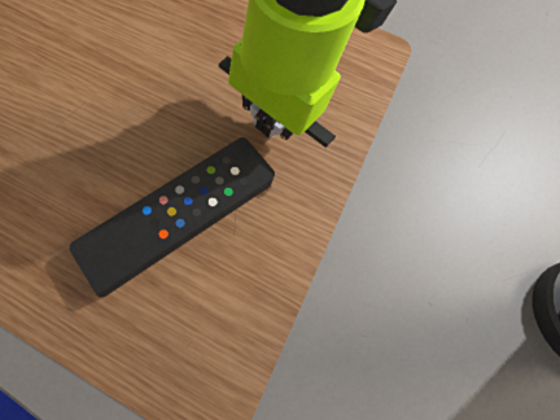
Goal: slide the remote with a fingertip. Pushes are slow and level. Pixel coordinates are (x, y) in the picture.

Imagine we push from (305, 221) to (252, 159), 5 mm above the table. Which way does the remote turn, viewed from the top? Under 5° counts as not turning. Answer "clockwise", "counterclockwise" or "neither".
counterclockwise
